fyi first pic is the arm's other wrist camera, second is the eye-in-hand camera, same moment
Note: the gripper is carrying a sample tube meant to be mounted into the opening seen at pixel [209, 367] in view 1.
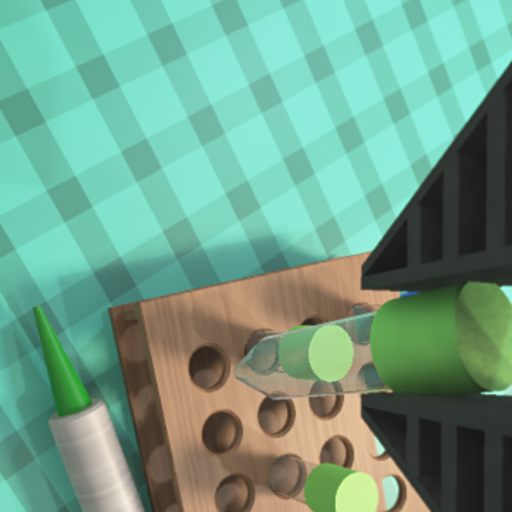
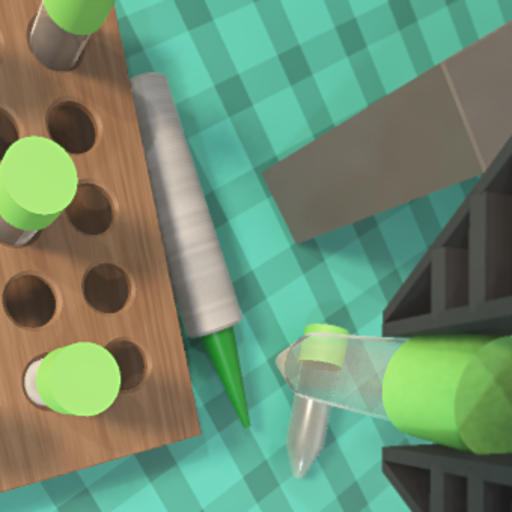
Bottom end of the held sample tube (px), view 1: [239, 373]
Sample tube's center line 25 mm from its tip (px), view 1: [334, 358]
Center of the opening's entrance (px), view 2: [125, 365]
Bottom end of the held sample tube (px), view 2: [282, 360]
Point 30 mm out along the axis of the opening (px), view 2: [178, 358]
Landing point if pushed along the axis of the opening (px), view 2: [186, 369]
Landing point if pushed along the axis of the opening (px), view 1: [154, 365]
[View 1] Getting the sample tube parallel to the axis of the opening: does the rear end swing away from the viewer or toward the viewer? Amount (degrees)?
4.7 degrees toward
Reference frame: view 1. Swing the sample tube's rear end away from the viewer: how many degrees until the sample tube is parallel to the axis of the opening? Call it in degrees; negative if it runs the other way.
-4.7
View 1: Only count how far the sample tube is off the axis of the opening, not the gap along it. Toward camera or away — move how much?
17.4 mm away from the camera.
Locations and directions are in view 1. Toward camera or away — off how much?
17.4 mm toward the camera.
